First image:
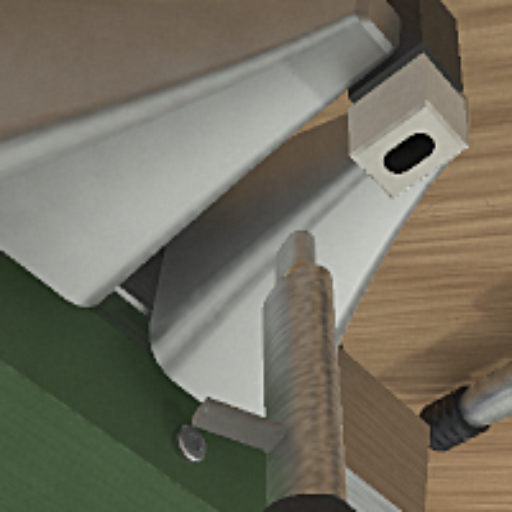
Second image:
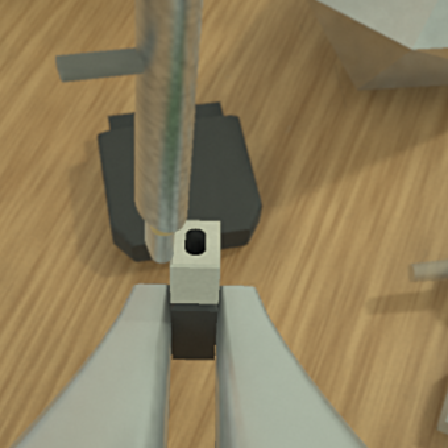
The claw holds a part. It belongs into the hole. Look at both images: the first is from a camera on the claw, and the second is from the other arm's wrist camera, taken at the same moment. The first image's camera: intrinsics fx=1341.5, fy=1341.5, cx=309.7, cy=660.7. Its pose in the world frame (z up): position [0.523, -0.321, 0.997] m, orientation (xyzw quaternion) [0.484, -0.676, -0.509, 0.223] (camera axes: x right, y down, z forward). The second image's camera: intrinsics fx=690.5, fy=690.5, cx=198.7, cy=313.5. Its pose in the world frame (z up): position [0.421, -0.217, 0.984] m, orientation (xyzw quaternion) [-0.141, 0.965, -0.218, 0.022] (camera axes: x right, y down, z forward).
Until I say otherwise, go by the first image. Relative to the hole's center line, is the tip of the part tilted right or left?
Left
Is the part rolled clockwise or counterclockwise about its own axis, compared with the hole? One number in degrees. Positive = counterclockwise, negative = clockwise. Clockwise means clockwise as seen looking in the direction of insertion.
19
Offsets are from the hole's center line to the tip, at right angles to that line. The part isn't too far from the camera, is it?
Yes, it is.
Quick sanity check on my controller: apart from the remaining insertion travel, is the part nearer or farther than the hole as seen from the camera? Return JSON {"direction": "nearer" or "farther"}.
{"direction": "farther"}
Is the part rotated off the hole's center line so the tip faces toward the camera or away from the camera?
Toward
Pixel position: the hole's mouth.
[409, 153]
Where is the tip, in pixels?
[294, 249]
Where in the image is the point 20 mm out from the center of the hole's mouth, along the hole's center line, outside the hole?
[416, 292]
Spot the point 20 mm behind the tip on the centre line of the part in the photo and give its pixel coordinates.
[301, 403]
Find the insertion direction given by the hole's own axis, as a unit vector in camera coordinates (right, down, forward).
[0.00, -0.84, 0.54]
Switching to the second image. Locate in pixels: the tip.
[159, 248]
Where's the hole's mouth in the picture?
[195, 241]
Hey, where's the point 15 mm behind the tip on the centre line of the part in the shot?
[162, 146]
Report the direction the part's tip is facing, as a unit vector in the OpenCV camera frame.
[-0.07, 0.65, 0.76]
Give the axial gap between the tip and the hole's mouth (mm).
9.6
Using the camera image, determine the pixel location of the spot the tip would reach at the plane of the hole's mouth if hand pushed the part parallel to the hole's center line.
[161, 299]
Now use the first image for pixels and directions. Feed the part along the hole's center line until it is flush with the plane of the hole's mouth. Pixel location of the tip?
[295, 185]
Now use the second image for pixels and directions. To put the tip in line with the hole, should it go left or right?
Right
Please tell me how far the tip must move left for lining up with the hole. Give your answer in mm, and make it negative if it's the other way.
-4.8
